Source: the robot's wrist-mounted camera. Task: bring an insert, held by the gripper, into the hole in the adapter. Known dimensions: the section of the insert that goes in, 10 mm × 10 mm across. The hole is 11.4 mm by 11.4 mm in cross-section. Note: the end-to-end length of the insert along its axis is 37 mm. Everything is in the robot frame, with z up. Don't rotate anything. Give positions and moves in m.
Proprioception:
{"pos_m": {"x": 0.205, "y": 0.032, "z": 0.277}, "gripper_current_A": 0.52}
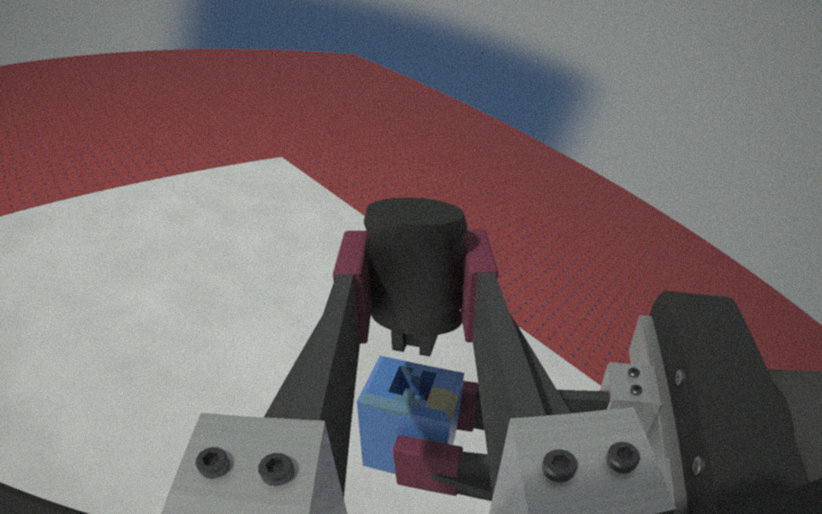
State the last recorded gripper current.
0.52 A
